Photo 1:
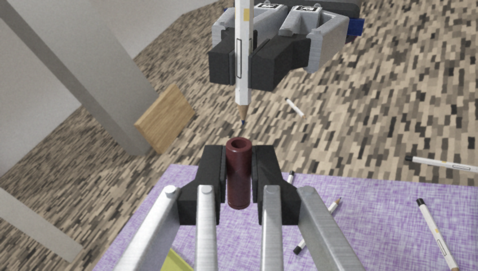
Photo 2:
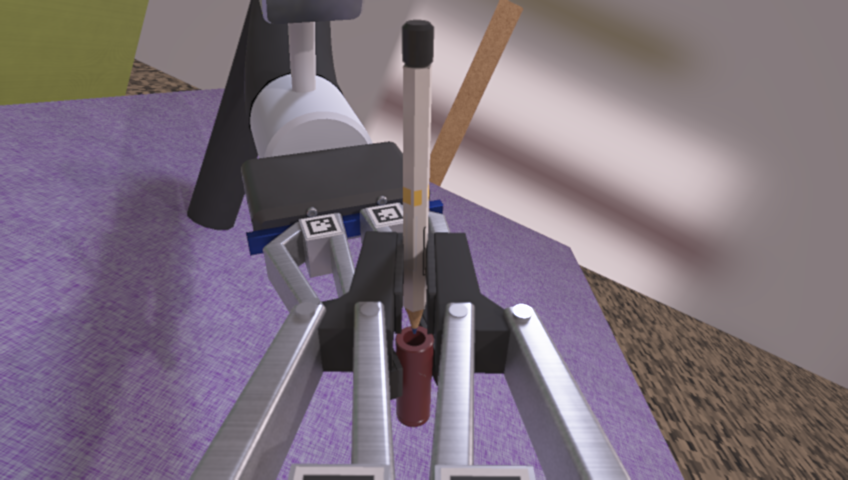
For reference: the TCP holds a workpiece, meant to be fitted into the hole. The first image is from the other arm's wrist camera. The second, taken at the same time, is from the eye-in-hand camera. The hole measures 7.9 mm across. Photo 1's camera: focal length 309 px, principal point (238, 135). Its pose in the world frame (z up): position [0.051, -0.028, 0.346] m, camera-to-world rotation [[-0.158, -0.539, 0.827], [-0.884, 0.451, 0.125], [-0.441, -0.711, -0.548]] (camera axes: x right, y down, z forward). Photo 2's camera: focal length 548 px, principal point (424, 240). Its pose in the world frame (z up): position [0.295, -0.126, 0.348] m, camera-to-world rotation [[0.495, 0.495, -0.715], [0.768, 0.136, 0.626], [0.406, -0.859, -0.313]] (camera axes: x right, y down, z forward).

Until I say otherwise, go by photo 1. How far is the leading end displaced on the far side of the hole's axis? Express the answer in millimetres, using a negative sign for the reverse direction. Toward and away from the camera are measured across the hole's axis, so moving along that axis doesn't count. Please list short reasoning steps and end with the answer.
Photo 1: leading end at (243, 124), hole at (239, 143)
Photo 2: leading end at (414, 333), hole at (414, 338)
Let g be the gap along the axis, d the offset away from photo 1's camera, and s the offset to the right in photo 1
s ≈ 2.0 mm
In photo 1 it looks 9.5 mm out along the axis: 0.82 g + 0.57 d = 9.5
In photo 2 it looks 1.5 mm out along the axis: 0.72 g - 0.66 d - 0.24 s = 1.5
Solving: g = 7.8 mm, d = 5.5 mm
Final answer: 5.5
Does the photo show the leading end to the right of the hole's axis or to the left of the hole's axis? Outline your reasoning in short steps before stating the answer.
Leading end at (243, 124), hole at (239, 143)
Gap along the axis ≈ 7.8 mm
Pushed straight in, it lands at (242, 137)
Its miss has a component of 3.9 px right
Scale that way ≈ 1.99 px/mm
Offset = 3.9 / 1.99 = 2.0 mm
Final answer: Right
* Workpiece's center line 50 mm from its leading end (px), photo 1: (244, 19)
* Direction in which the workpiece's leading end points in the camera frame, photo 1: [0.00, 0.84, 0.55]
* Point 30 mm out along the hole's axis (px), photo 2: (415, 267)
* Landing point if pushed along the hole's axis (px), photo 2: (414, 350)
